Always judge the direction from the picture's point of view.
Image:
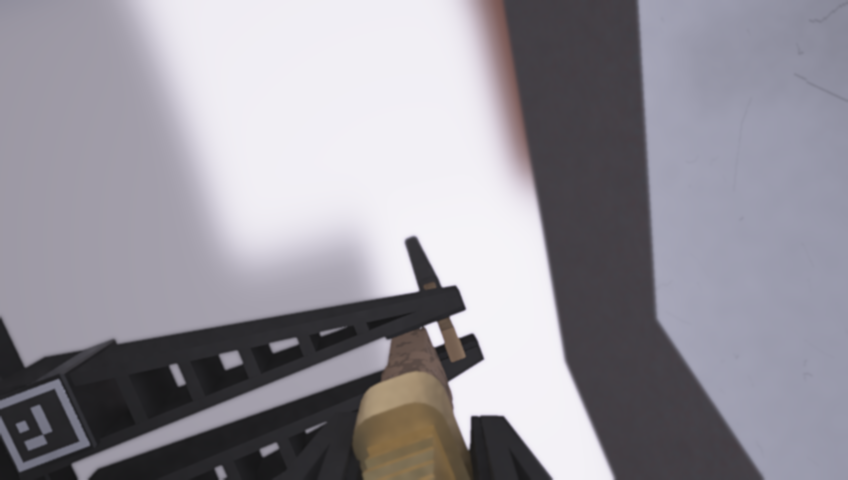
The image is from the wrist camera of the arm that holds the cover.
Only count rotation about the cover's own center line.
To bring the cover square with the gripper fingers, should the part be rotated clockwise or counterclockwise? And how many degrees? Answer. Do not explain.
Clockwise, 22°
